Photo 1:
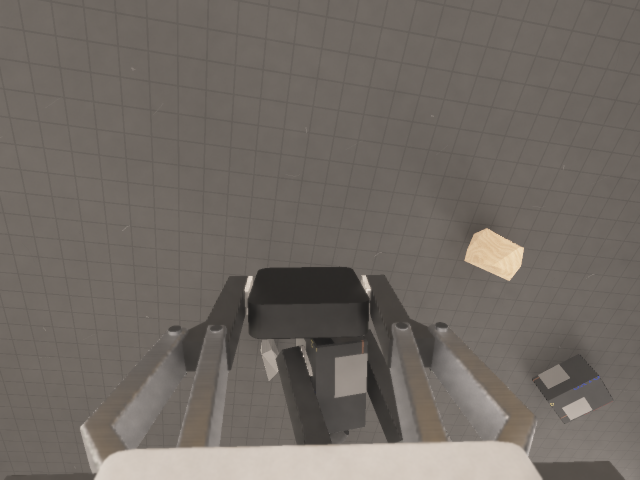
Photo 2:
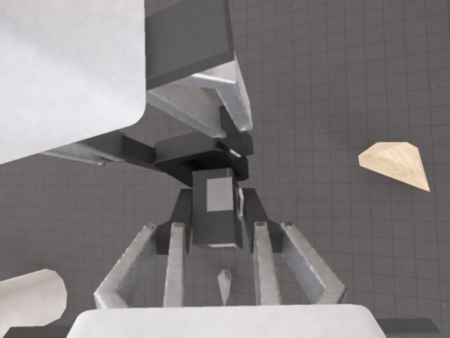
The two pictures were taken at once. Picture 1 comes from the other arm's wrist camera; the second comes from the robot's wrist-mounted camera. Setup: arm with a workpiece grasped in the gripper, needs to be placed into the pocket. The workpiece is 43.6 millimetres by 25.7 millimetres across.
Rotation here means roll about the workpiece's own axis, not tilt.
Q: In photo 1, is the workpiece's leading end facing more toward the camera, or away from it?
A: Toward
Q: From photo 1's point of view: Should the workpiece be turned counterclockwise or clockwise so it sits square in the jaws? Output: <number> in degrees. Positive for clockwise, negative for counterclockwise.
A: -12
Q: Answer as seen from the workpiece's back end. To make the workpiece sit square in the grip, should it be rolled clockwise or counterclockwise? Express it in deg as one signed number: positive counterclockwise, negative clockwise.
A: -12
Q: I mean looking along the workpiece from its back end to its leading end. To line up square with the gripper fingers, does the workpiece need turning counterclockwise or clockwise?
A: Clockwise
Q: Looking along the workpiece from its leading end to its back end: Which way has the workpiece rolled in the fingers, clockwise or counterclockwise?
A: Clockwise
